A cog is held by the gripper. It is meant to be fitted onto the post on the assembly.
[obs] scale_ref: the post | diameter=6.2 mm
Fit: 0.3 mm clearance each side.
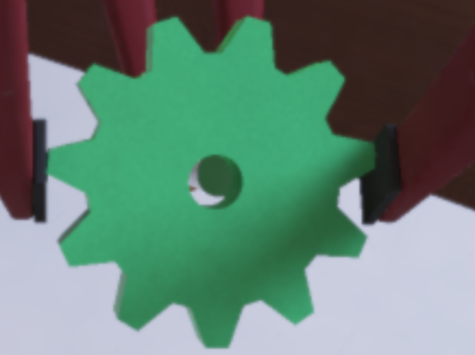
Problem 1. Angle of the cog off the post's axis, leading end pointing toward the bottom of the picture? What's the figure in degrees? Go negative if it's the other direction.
-0.2
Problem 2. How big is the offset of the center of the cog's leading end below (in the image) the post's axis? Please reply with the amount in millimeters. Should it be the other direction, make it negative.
0.5
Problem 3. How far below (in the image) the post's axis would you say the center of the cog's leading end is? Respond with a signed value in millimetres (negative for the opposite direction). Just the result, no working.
0.5
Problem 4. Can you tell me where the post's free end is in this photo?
(220,174)
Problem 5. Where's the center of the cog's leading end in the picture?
(206,179)
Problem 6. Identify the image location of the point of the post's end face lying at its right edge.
(243,174)
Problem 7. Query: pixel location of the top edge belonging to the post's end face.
(220,150)
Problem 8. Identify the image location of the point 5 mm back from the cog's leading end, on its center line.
(213,181)
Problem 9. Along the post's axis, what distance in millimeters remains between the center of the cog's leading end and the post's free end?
Can't tell exactly from nearly end-on: about 0 to 7 mm. A look from the side would settle it.
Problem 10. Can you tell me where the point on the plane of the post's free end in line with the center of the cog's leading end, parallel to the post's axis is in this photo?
(202,177)
